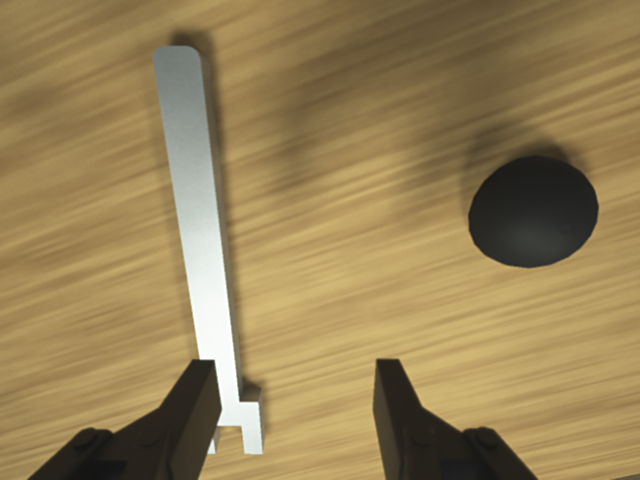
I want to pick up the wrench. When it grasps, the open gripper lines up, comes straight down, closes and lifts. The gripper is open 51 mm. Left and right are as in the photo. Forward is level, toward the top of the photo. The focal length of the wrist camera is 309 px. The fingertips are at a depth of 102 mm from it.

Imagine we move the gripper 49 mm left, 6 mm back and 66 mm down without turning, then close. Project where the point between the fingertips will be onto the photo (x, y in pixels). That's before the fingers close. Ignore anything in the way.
(214, 297)

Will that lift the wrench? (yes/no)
yes
